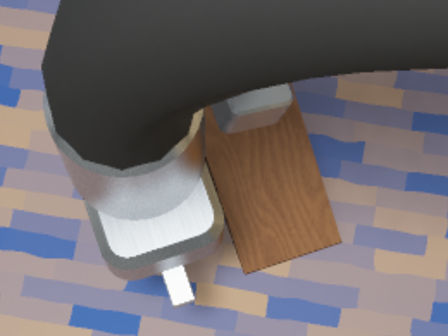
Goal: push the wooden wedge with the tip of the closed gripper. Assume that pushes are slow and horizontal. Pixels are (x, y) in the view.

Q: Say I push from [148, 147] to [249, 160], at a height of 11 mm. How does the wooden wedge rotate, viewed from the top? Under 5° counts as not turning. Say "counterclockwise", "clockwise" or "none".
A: none
